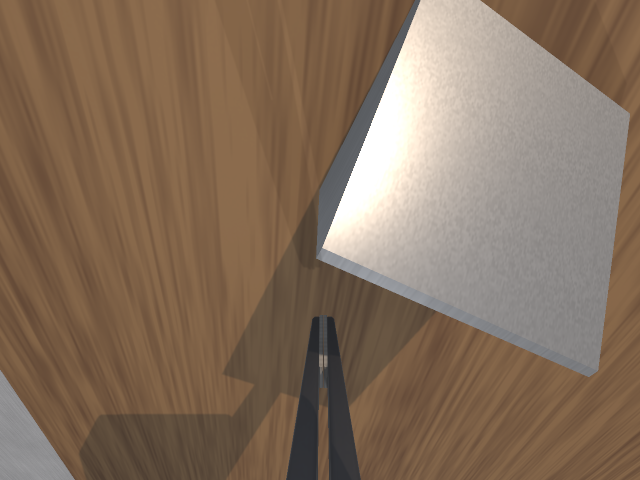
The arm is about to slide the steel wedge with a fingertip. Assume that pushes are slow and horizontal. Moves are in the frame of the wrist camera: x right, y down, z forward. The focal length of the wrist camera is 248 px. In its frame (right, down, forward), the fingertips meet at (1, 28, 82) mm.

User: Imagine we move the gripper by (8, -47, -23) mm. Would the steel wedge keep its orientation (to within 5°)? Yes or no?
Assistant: No
